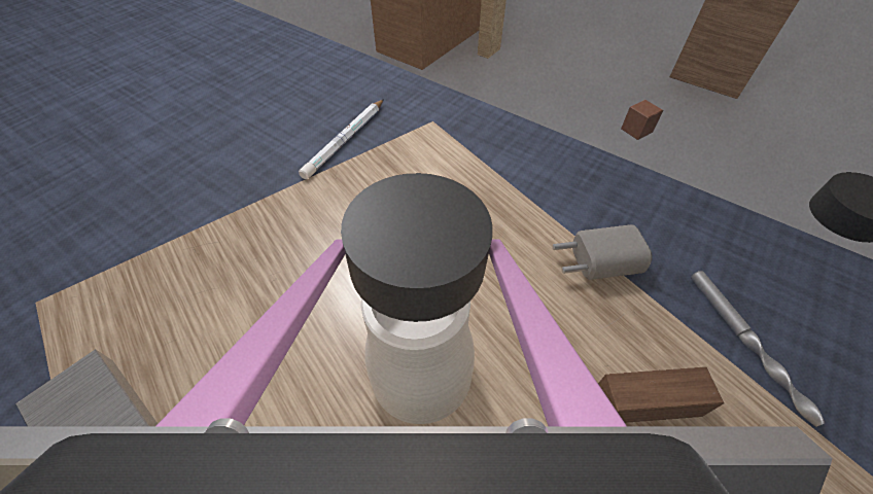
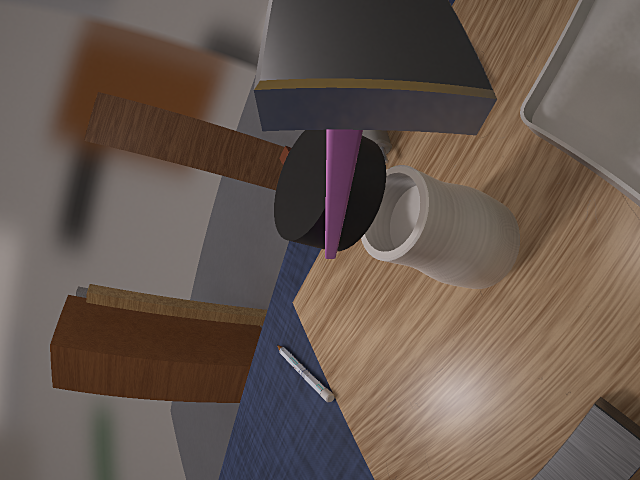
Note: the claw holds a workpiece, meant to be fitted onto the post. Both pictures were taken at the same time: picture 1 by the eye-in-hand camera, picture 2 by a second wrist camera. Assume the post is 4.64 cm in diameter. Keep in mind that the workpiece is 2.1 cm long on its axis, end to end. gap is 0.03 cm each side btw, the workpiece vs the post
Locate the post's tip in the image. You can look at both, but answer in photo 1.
(415, 297)
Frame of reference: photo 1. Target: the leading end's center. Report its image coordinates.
(417, 261)
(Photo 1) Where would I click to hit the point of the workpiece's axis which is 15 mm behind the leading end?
(417, 236)
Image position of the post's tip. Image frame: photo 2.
(389, 211)
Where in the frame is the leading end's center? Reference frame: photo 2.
(345, 193)
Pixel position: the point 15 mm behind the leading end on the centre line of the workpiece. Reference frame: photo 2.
(316, 183)
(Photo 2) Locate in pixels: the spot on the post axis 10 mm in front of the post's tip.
(373, 206)
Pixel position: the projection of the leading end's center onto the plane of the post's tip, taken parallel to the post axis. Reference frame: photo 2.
(389, 208)
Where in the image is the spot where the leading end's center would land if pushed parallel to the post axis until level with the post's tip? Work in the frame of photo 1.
(419, 297)
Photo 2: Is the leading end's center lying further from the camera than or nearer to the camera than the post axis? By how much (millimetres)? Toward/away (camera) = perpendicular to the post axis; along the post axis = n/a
Further, 0.9 mm
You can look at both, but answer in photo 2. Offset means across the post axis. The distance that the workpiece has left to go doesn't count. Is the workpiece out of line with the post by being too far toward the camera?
No
